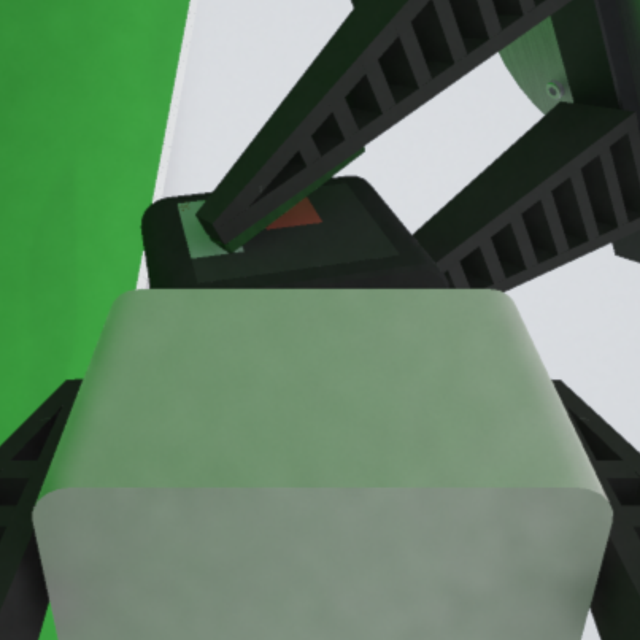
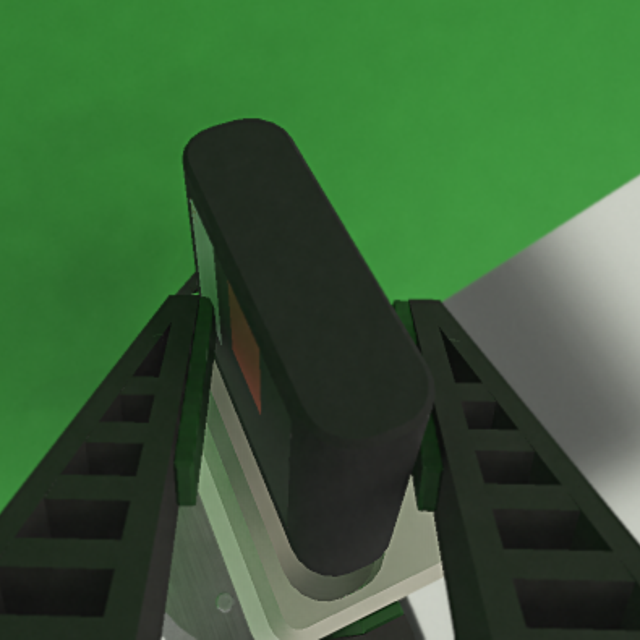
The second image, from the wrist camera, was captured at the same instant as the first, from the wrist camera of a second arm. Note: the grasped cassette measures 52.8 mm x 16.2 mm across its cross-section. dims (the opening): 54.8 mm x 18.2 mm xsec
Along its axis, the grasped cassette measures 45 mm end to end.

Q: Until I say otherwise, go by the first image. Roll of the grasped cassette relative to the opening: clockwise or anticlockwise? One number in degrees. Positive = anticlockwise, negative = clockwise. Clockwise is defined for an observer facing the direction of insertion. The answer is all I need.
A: -2
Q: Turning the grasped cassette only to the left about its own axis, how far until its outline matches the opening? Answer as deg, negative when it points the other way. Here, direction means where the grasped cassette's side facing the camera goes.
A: -2
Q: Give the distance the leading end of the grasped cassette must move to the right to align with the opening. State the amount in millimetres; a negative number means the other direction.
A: 0.8
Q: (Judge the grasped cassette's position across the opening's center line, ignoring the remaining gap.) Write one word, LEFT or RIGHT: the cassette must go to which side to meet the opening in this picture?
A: RIGHT
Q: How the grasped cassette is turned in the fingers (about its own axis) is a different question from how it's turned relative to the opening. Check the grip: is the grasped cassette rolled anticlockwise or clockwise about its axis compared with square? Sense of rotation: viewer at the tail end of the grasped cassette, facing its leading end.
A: Anticlockwise
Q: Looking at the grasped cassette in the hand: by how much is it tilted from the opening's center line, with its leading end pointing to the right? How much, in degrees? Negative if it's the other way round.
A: 13
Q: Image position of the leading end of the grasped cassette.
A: x=309, y=322
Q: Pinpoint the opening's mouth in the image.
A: x=315, y=357
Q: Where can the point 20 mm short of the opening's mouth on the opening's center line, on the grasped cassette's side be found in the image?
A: x=312, y=296
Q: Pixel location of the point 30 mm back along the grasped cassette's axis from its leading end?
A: x=274, y=247
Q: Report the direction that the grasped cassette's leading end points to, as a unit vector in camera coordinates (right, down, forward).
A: [0.22, 0.47, -0.85]
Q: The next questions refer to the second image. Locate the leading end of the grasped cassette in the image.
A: x=289, y=416
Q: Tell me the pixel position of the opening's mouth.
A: x=284, y=436
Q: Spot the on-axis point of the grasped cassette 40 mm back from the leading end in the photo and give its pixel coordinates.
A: x=293, y=275
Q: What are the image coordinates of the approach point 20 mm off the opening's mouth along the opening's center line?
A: x=297, y=406
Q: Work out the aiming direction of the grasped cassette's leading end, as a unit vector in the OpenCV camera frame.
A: [0.01, 0.65, 0.76]
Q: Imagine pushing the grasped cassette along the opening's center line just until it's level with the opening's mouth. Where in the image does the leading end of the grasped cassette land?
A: x=282, y=432
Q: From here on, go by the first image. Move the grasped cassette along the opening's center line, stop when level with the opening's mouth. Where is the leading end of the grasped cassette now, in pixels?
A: x=310, y=357
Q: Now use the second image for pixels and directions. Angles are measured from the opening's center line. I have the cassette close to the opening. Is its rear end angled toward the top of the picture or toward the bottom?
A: Top
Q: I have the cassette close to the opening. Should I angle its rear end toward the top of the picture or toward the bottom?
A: Bottom
